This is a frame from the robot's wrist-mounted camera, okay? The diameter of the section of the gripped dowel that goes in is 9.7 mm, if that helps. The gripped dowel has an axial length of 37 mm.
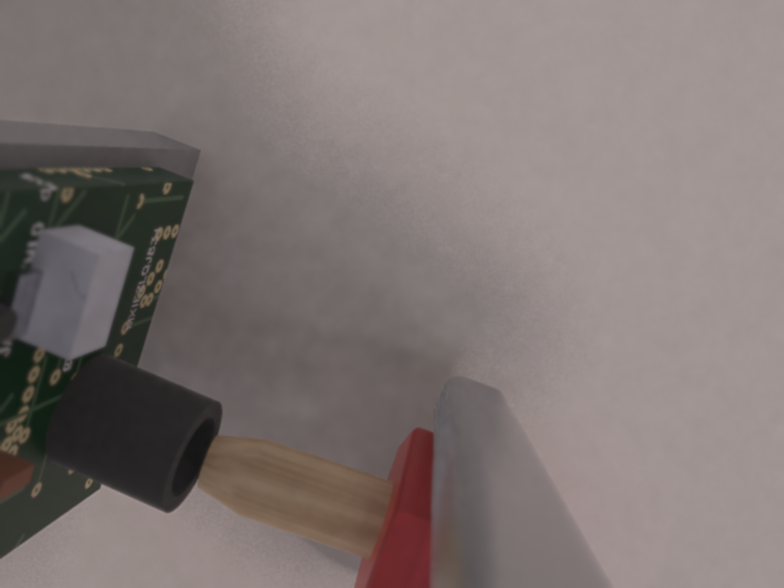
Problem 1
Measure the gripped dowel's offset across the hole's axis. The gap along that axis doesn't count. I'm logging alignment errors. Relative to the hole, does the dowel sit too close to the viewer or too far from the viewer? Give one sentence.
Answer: It sits too far from the viewer.
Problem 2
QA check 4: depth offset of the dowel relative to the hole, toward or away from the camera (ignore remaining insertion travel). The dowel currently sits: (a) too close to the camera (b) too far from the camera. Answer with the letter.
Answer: b
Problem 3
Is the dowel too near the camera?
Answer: No
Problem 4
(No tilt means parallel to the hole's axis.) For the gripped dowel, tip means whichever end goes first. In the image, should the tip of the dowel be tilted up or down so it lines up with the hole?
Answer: up
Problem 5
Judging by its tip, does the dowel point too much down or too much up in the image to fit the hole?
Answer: down
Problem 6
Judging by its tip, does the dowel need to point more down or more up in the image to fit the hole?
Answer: up
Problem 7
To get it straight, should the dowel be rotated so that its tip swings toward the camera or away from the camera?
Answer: Away from the camera
